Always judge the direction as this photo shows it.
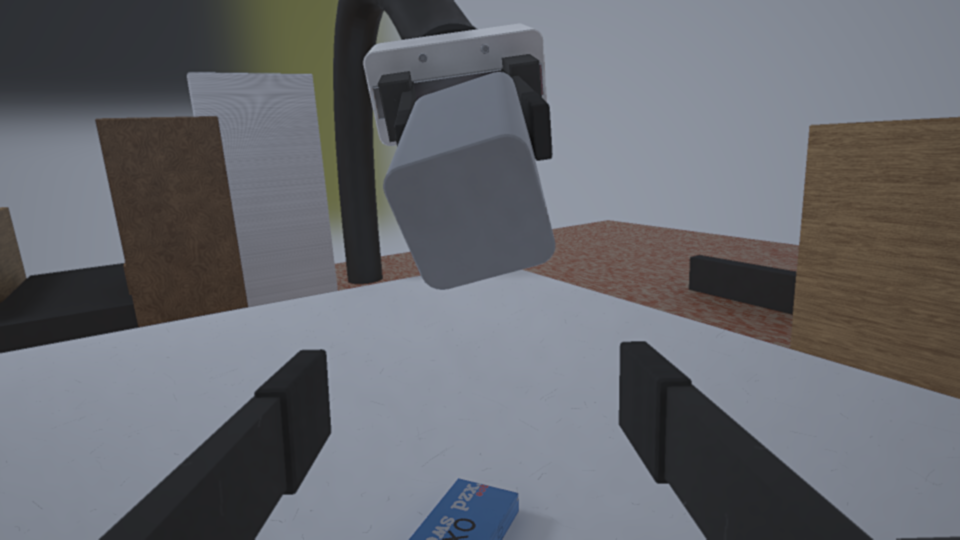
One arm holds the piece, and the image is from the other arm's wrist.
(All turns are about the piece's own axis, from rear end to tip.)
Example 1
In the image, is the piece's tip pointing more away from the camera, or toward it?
toward

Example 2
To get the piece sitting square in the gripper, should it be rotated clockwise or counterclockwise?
clockwise
